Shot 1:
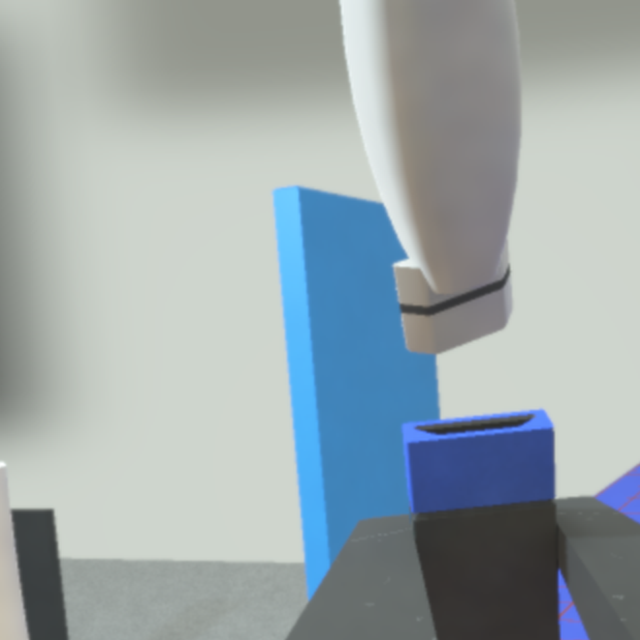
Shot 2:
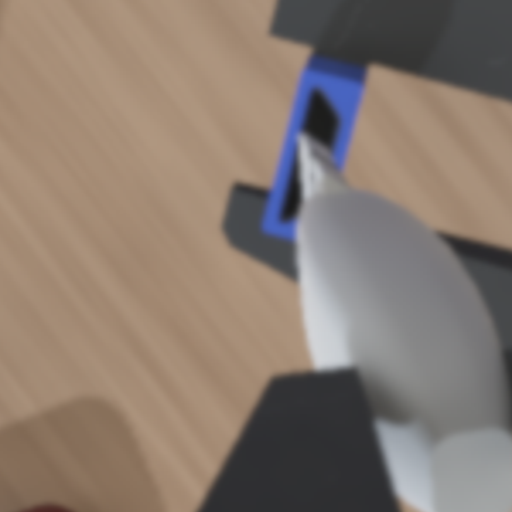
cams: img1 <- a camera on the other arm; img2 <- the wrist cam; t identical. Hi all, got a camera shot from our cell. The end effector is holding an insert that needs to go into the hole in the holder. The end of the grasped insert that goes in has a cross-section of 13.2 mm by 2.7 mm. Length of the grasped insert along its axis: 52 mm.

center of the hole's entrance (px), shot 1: (476, 425)
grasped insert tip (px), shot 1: (466, 336)
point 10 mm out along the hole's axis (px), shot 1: (471, 341)
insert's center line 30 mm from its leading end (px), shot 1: (433, 65)
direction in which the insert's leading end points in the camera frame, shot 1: [0.15, 0.76, 0.64]
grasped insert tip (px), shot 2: (318, 195)
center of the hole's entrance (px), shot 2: (312, 158)
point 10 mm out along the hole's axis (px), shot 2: (305, 181)
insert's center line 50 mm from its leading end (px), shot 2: (465, 461)
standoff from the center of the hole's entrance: 0.0112 m
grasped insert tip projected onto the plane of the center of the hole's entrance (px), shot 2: (325, 169)
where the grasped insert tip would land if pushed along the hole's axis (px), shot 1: (471, 430)

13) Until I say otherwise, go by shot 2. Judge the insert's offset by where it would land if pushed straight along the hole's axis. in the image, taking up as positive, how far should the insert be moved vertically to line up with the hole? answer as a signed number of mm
+1.1 mm

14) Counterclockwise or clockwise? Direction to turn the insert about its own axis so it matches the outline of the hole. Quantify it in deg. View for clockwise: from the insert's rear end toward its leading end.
clockwise, 19.0°

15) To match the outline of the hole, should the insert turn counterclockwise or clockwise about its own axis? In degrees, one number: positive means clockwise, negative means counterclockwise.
19.0

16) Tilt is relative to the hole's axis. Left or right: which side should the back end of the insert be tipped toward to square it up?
Left

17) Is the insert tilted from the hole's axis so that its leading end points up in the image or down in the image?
up

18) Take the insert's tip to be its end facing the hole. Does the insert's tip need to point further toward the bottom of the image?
Yes

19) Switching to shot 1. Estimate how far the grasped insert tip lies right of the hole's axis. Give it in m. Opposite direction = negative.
-0.0006
